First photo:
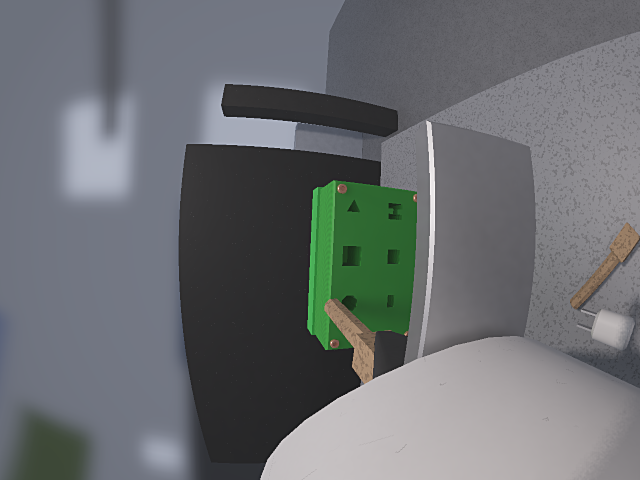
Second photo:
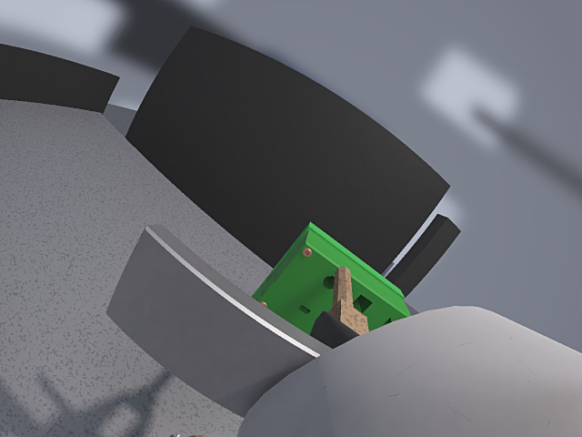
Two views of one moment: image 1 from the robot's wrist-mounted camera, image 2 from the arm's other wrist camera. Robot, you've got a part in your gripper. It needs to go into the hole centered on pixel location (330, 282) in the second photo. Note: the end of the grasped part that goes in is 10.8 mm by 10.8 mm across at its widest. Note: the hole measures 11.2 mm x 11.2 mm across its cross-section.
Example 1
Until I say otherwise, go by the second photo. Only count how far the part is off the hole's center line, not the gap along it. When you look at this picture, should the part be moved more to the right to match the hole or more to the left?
left
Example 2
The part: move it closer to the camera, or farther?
Farther
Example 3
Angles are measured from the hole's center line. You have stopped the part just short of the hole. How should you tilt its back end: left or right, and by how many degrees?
Right, 3°
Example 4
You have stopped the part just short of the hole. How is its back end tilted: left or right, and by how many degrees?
Left, 3°
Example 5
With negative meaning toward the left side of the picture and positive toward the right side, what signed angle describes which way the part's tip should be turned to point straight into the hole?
-3°
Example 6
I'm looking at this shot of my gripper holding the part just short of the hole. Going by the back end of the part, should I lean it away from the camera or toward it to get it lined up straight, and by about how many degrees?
Away from the camera, 3°
